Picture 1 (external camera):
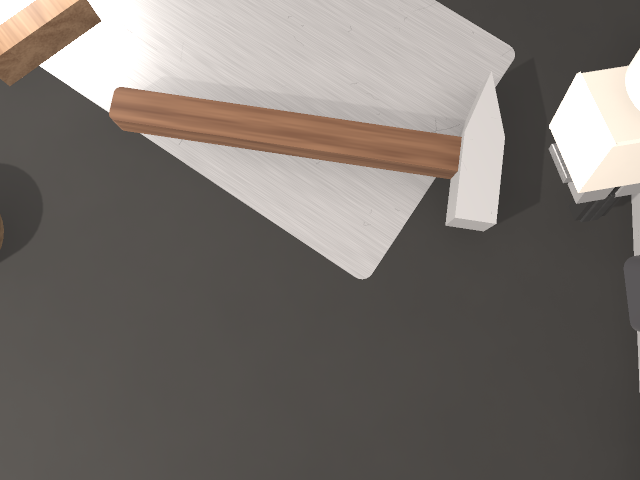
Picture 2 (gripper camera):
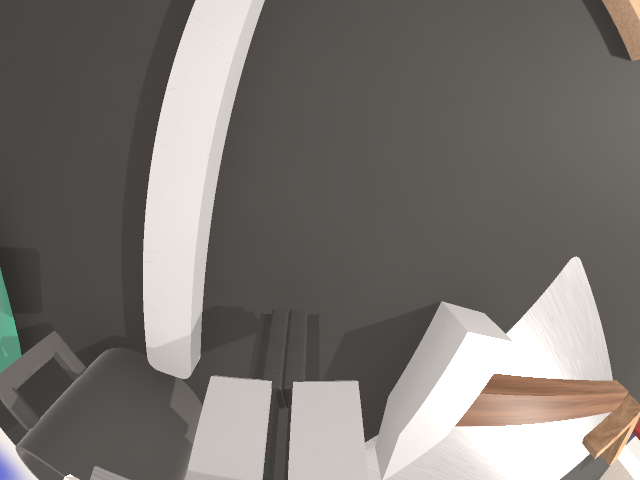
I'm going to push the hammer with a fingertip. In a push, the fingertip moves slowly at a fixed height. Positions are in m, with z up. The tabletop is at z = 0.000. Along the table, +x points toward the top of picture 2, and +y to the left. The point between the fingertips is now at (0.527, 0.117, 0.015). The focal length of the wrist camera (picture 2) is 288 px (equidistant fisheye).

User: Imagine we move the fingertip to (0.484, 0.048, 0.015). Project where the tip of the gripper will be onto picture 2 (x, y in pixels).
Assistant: (442, 391)

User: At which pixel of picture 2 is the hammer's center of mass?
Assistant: (459, 396)

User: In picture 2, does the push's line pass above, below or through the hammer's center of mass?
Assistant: Through it

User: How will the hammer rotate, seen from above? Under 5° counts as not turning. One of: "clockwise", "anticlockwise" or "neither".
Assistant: neither

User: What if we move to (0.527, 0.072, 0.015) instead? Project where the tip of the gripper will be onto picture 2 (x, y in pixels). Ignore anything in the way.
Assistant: (408, 319)
